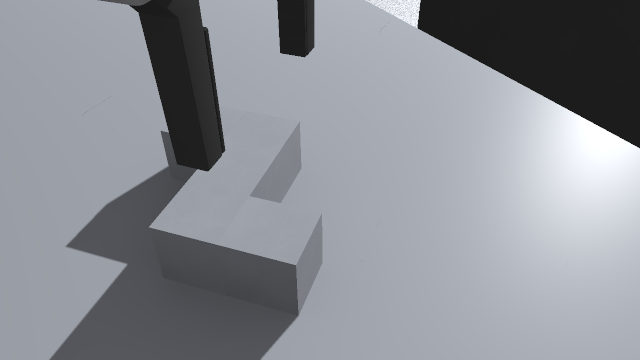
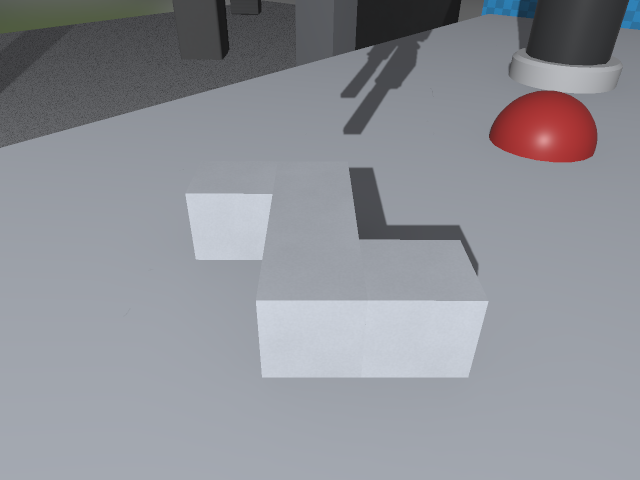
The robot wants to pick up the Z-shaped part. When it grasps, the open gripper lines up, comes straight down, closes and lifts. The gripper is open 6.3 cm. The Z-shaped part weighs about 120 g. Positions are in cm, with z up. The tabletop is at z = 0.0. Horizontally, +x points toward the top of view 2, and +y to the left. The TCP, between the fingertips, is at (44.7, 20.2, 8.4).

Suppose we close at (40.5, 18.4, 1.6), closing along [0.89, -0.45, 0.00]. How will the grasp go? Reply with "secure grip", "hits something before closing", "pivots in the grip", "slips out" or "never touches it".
hits something before closing
